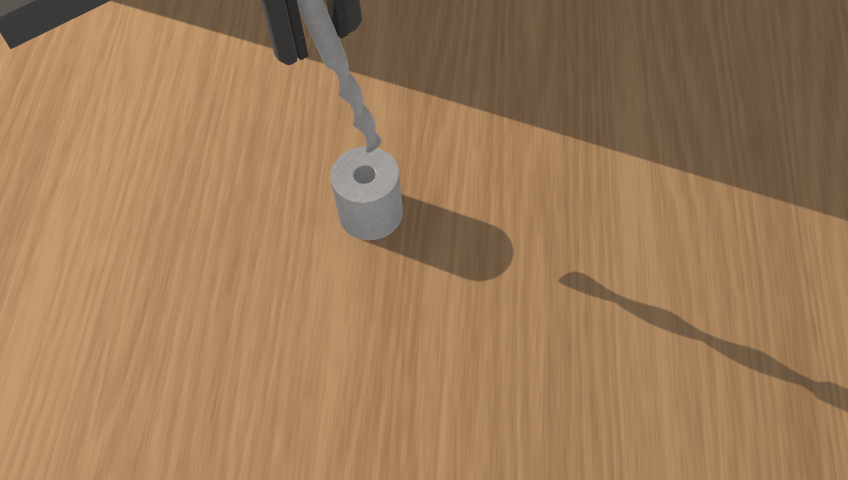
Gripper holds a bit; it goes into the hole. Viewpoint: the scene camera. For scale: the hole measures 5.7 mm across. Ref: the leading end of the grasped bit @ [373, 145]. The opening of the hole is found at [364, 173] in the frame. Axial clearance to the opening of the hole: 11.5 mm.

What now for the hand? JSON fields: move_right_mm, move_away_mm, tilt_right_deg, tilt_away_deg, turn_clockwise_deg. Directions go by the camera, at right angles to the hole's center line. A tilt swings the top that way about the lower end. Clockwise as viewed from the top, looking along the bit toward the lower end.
{"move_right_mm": -3.4, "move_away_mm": 0.3, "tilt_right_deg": 9, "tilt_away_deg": 5, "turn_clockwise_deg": 0}

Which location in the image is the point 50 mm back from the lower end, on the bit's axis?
[316, 17]

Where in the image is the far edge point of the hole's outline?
[363, 165]

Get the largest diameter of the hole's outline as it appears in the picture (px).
22 px

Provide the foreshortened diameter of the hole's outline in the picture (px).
18 px

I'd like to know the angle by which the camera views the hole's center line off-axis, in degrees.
36.0°

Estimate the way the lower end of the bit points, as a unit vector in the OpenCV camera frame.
[0.18, 0.42, 0.89]

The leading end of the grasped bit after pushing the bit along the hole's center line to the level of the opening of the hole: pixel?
[377, 172]
